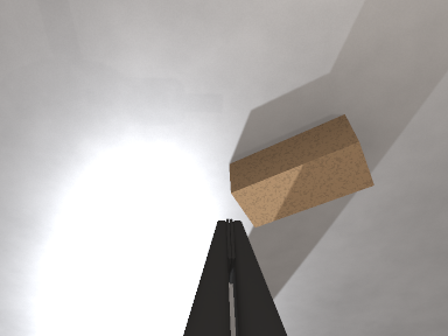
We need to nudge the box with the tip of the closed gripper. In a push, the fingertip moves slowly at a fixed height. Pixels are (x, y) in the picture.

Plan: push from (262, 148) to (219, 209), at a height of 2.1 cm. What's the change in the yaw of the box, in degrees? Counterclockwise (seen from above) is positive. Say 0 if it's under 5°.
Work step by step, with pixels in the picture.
In the picture, it goes mostly down.
The center of mass is at (297, 174). Projected to the push's height, it's at (299, 179).
The push's line passes left of the center of mass.
Pushing down, left of the center of mass, turns it counterclockwise.
Answer: 18
